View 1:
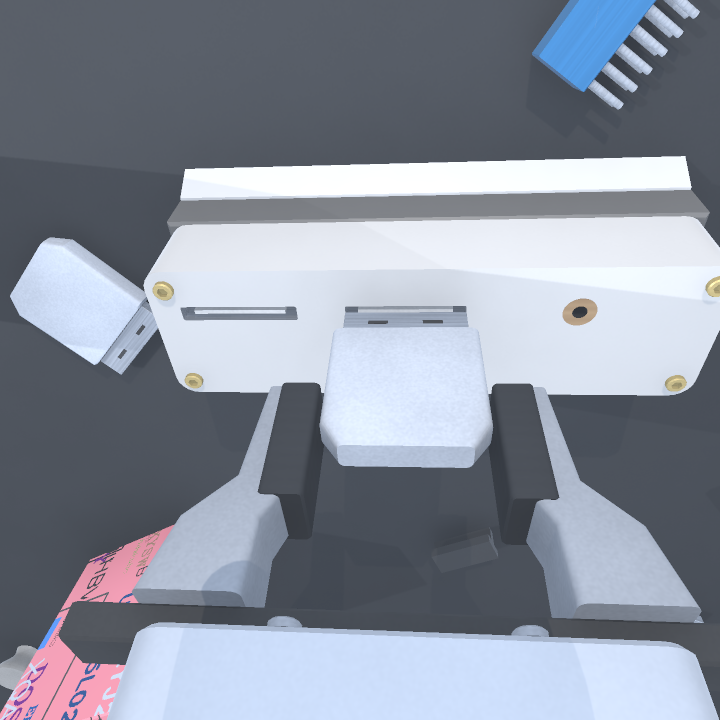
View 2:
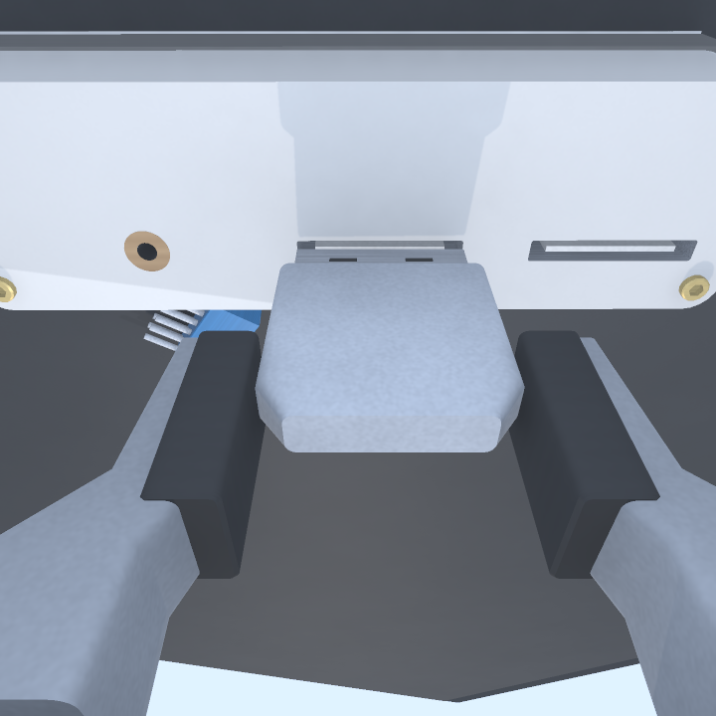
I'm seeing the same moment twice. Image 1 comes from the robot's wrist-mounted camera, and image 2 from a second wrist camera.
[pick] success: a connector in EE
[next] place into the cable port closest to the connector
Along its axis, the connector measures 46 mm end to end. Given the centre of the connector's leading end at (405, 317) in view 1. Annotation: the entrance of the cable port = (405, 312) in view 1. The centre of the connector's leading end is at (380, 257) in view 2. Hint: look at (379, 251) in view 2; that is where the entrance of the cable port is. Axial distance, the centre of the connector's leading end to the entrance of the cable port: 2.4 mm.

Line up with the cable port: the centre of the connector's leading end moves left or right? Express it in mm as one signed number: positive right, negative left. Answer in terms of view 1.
0.0
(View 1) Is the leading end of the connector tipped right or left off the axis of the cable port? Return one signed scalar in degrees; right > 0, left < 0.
0
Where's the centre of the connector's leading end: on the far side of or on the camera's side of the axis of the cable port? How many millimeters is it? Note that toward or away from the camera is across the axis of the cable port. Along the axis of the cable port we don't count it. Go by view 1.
0.2 mm to the camera's side
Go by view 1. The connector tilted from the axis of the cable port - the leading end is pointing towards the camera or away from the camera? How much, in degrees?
0 degrees
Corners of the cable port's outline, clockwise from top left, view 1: (344, 306), (466, 305), (465, 319), (345, 319)
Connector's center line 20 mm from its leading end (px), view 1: (405, 369)
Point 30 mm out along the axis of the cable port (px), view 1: (404, 393)
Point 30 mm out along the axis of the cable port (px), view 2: (386, 345)
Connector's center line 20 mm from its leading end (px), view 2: (383, 317)
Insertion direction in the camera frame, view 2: [0.00, -0.63, 0.78]
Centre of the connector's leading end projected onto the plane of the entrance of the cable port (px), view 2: (379, 252)
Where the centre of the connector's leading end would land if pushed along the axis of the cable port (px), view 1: (405, 312)
